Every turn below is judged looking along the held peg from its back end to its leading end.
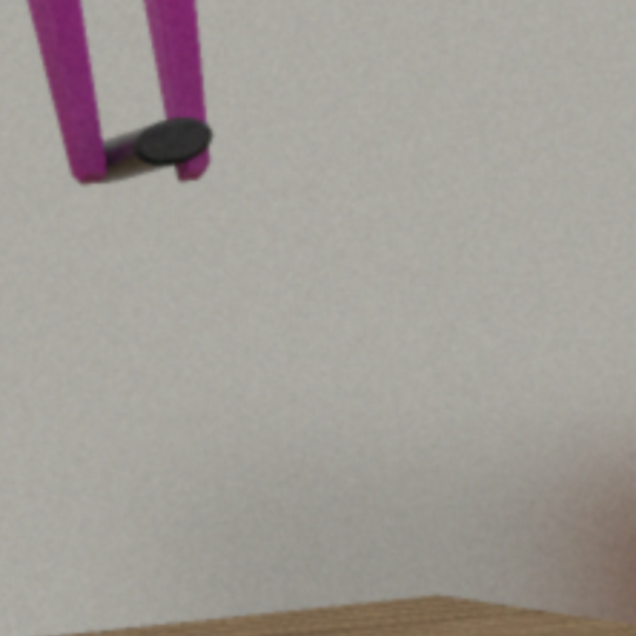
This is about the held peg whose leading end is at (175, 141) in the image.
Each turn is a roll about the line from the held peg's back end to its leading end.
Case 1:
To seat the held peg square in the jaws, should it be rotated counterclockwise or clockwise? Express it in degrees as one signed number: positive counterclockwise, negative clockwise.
12

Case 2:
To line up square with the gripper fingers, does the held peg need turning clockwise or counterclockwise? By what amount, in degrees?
counterclockwise, 12°

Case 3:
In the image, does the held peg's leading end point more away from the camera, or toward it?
toward
